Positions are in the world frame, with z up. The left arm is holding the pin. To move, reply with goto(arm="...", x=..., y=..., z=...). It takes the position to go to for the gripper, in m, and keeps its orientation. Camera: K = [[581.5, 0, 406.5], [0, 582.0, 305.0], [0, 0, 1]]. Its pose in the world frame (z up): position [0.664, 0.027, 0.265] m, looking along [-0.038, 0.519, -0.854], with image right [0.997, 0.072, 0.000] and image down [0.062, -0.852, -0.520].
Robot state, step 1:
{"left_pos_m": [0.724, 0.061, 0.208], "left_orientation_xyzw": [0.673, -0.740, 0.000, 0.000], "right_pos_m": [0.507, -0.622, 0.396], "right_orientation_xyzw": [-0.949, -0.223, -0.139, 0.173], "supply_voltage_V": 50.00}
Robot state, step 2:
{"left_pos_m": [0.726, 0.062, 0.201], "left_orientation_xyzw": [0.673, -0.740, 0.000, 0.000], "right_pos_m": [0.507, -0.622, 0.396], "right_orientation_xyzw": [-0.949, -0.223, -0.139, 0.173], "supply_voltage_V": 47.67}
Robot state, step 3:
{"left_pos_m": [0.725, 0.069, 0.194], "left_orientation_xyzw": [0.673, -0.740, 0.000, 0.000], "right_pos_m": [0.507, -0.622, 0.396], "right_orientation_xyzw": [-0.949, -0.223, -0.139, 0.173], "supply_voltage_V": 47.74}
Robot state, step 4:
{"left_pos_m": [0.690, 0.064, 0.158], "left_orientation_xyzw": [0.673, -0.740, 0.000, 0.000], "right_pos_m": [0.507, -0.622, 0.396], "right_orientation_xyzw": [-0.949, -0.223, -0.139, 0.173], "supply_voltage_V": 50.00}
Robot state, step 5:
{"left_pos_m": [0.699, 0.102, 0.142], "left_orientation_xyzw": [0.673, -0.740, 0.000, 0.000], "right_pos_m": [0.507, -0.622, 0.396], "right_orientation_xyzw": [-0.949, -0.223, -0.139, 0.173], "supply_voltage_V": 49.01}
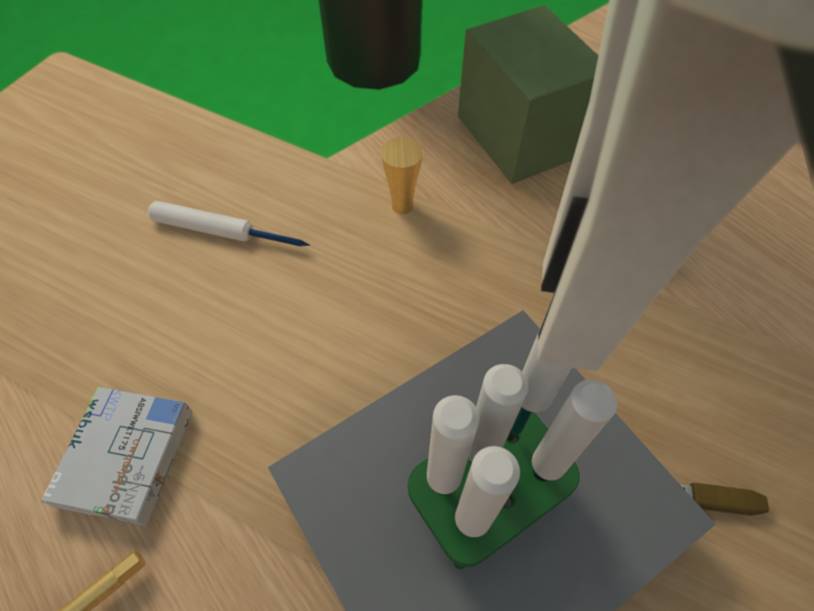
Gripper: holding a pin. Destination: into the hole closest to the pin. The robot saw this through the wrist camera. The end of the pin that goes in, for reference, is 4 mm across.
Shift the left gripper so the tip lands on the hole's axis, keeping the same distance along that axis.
goto(arm="left", x=0.699, y=0.102, z=0.142)

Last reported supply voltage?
49.01 V
